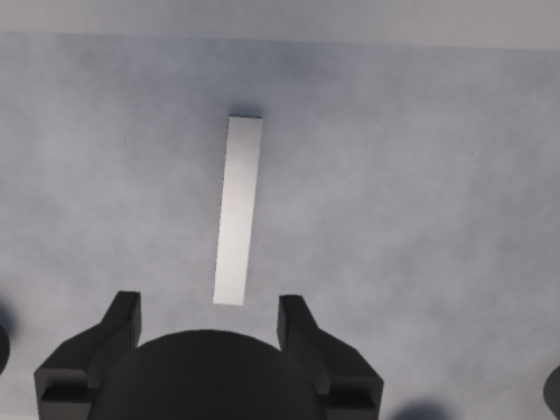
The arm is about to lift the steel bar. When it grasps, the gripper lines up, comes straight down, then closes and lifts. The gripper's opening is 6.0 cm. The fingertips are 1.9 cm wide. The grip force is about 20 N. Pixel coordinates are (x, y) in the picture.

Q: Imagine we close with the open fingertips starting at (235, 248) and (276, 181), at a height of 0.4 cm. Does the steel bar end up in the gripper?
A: No.
